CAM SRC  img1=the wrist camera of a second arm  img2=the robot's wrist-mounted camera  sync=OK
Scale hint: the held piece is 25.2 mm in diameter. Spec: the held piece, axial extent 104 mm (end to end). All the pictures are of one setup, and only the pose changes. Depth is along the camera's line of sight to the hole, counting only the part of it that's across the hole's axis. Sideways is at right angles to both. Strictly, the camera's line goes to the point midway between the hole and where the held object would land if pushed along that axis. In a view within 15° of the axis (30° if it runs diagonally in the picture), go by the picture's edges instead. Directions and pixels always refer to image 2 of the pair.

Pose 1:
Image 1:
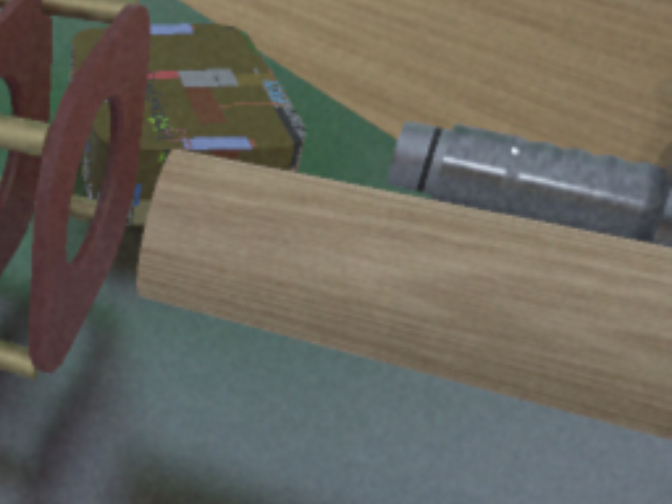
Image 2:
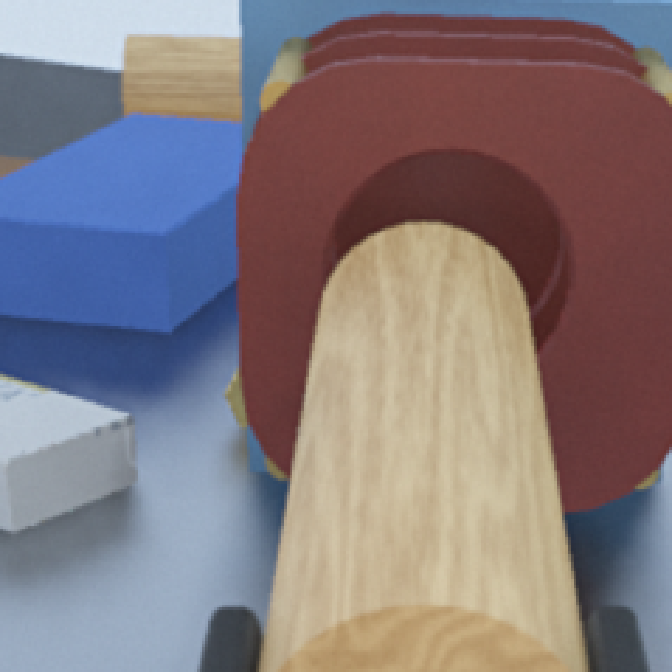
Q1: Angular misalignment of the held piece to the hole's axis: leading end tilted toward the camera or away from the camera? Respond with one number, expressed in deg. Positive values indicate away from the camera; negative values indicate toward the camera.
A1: 0

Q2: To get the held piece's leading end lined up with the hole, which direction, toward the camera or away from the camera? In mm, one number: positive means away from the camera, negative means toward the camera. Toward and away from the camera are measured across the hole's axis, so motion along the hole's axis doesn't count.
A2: -2.7

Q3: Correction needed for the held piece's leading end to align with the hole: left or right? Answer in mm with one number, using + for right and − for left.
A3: 3.2

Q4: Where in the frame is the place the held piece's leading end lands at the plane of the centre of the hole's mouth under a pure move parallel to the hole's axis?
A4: [423, 300]

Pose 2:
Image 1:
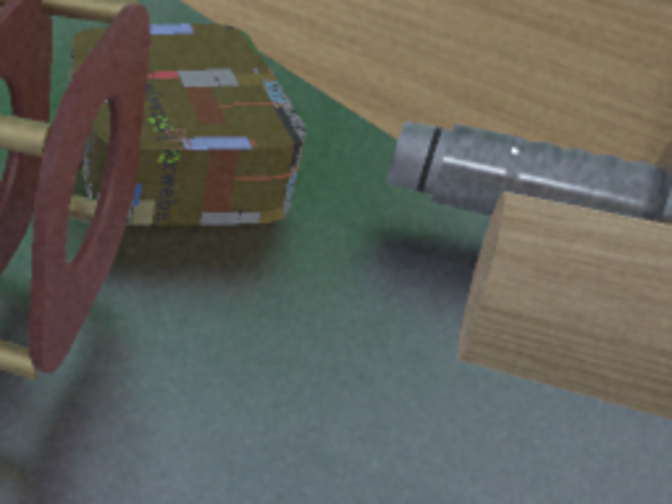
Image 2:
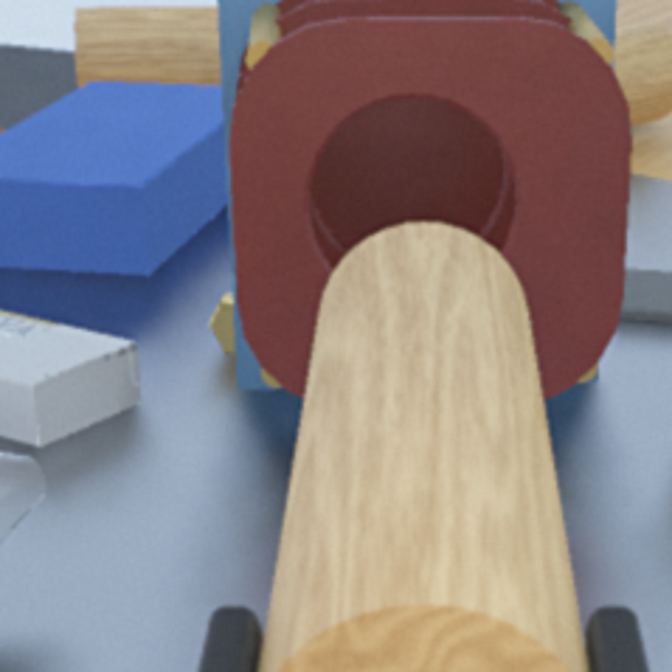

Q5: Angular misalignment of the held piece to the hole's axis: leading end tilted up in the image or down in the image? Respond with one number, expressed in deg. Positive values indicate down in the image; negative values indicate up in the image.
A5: 1

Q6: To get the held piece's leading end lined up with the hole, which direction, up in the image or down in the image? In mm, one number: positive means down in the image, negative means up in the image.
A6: 0.0

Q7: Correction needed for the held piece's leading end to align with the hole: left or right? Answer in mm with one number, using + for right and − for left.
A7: 1.5

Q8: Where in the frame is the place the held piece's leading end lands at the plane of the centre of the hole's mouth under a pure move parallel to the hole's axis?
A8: [402, 206]

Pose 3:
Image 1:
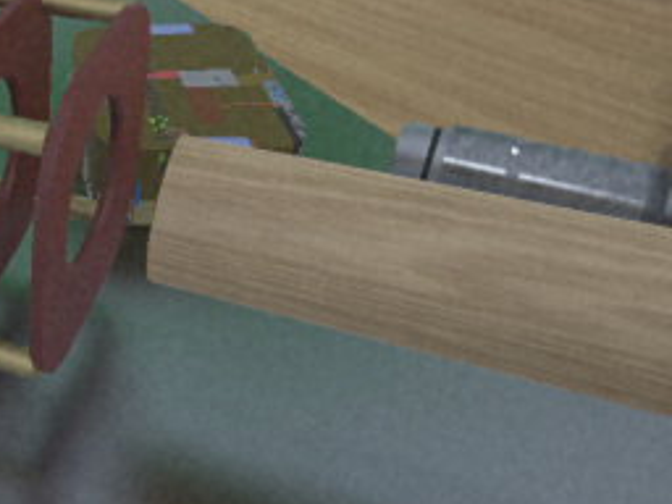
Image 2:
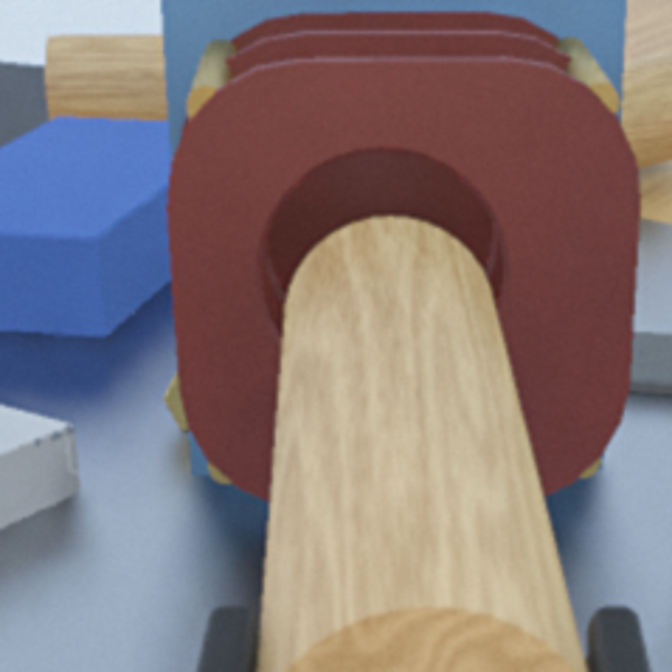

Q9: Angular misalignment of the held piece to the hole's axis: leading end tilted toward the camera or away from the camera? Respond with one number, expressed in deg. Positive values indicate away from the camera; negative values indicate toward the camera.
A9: 0

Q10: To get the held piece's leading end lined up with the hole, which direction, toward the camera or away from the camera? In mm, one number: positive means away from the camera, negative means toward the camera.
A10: -2.1

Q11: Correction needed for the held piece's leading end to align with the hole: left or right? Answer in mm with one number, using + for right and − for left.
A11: -0.4

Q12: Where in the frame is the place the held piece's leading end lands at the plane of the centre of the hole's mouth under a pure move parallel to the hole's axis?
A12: [387, 293]

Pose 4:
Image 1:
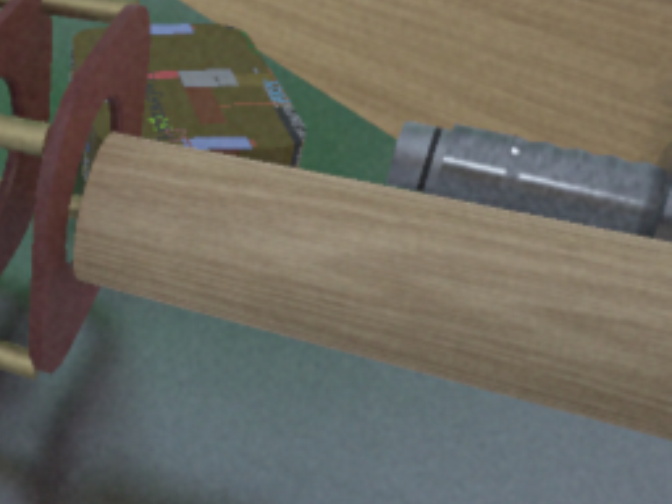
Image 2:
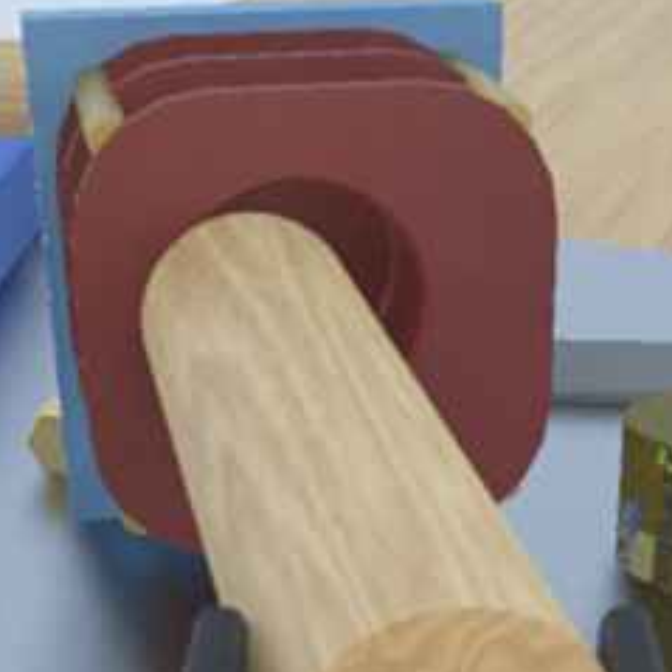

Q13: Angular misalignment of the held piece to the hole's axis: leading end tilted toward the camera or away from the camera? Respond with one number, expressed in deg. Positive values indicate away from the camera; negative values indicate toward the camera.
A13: 0

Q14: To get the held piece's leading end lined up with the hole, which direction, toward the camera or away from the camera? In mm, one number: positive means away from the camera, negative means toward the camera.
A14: 2.7

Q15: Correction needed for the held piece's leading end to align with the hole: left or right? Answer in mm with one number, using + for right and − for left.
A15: 6.0

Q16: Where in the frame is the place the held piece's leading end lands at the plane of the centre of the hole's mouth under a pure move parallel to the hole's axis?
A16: [246, 313]
